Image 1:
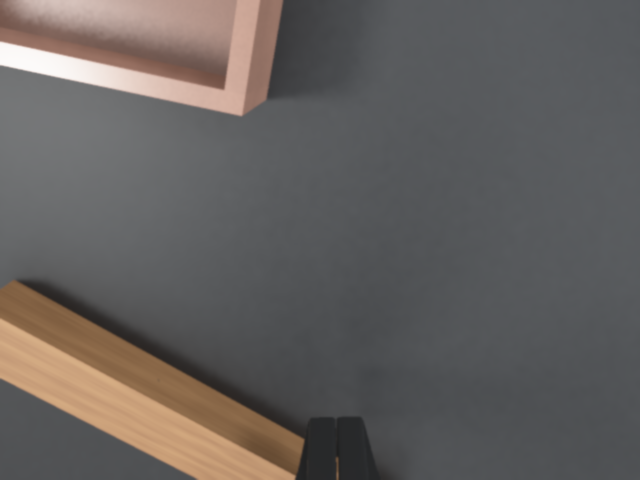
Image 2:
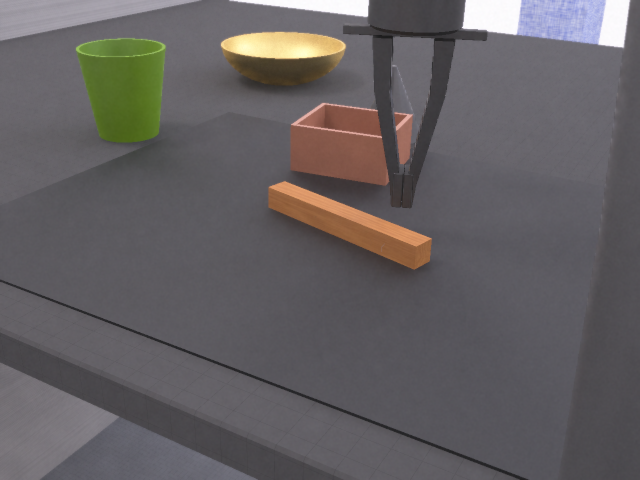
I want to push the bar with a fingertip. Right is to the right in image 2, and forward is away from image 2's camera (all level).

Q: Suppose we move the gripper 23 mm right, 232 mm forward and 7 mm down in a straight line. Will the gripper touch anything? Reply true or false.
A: true
